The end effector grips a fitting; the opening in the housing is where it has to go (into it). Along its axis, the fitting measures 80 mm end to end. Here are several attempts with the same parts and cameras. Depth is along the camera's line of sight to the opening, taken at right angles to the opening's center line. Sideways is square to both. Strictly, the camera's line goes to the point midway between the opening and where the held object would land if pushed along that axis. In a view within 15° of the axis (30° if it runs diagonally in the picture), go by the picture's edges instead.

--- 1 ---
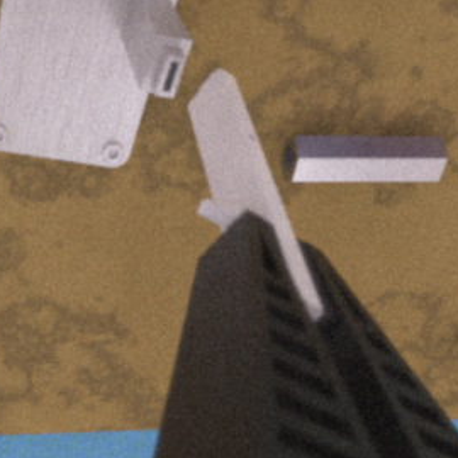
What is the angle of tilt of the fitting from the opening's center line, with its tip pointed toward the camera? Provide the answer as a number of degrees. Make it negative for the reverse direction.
1
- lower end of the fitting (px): (207,81)
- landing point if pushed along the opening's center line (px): (202,71)
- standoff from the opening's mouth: 5.6 mm

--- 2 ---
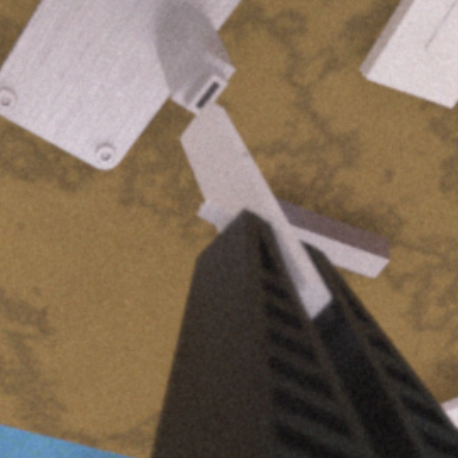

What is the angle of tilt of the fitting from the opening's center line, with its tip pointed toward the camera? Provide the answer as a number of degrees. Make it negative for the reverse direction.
-3
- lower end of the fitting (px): (197,116)
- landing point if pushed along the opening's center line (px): (192,101)
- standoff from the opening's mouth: 7.8 mm

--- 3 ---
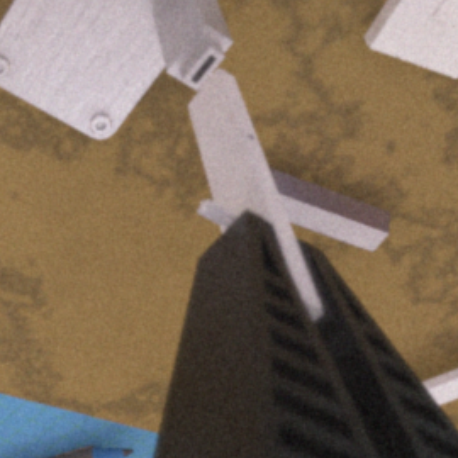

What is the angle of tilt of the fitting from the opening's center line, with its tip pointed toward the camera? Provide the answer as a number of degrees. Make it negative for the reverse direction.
0
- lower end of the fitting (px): (207,81)
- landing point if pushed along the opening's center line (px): (203,69)
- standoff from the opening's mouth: 6.0 mm

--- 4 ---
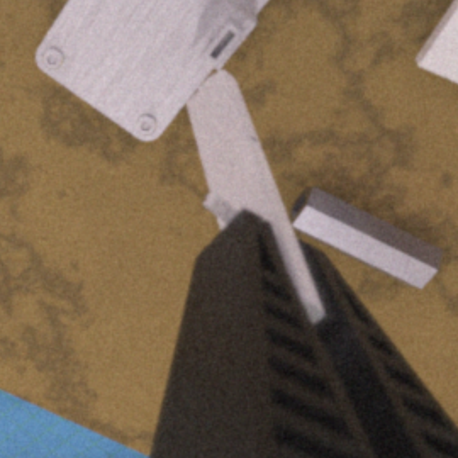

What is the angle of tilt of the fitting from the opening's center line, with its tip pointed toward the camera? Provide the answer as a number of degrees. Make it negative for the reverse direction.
8
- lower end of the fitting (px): (207,81)
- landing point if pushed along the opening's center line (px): (211,58)
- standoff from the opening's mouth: 17.3 mm
